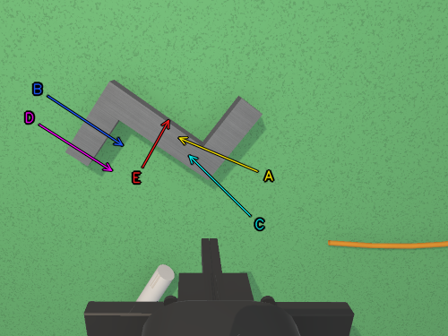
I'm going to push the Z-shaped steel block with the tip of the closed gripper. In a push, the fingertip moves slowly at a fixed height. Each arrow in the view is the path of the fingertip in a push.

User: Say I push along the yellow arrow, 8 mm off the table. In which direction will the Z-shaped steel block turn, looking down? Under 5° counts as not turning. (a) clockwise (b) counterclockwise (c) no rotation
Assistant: c

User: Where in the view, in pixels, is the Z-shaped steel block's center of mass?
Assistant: (162, 131)

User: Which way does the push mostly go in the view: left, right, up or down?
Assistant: left

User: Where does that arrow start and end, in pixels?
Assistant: From (257, 171) to (179, 138)
